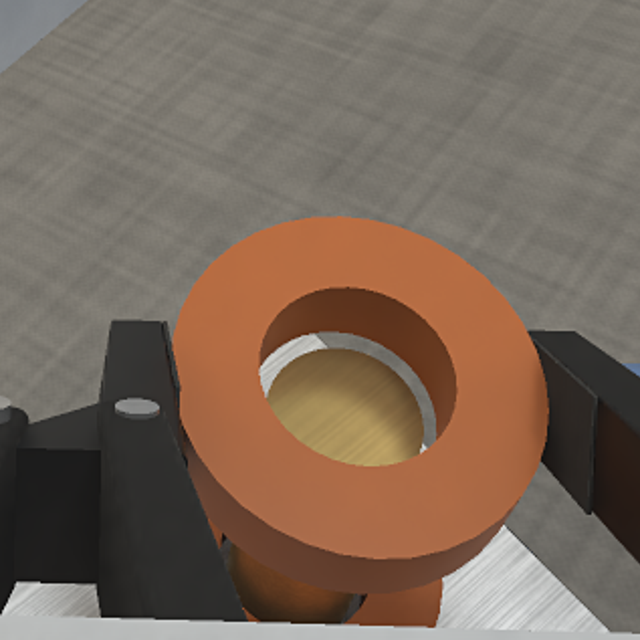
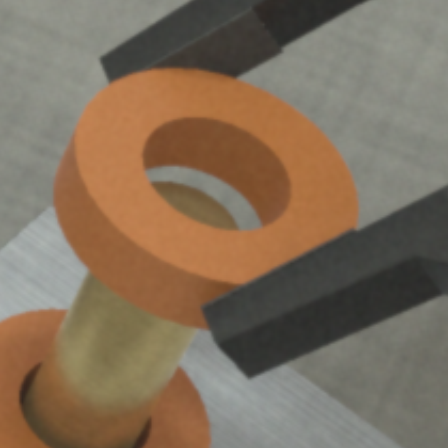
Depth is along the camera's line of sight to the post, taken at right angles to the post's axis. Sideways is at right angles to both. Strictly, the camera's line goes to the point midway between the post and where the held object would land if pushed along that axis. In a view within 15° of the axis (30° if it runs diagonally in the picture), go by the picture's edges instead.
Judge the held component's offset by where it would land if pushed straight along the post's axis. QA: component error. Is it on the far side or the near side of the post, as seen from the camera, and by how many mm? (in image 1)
Near side, 1 mm
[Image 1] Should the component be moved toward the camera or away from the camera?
away from the camera
